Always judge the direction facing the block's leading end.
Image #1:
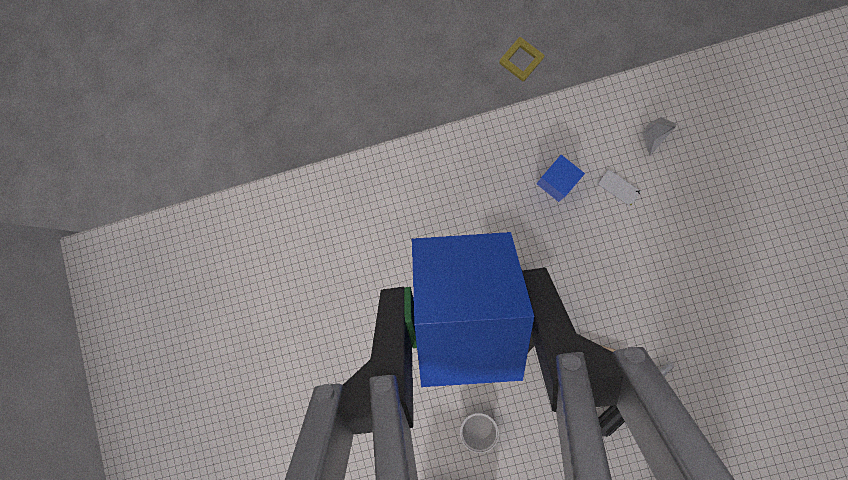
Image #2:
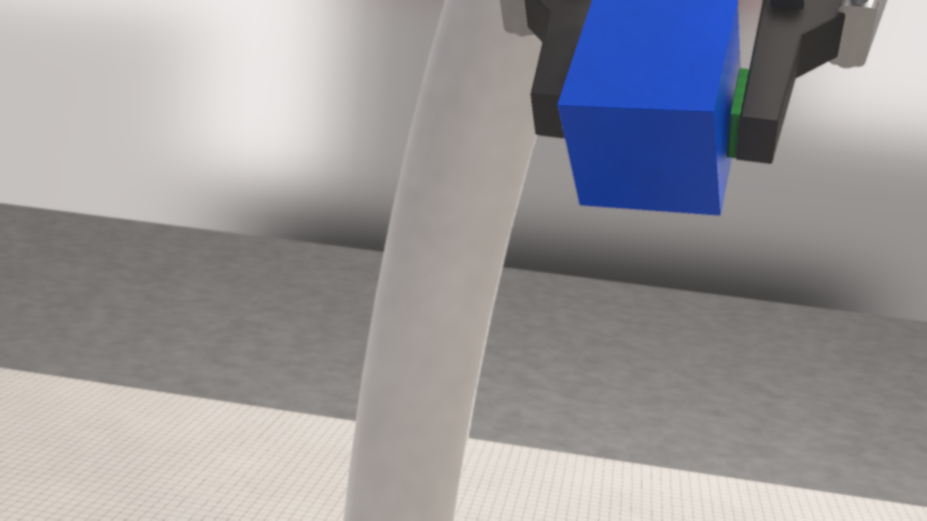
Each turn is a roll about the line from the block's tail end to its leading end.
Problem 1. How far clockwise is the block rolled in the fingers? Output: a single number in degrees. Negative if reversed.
-6

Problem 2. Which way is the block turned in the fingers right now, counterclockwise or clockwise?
counterclockwise
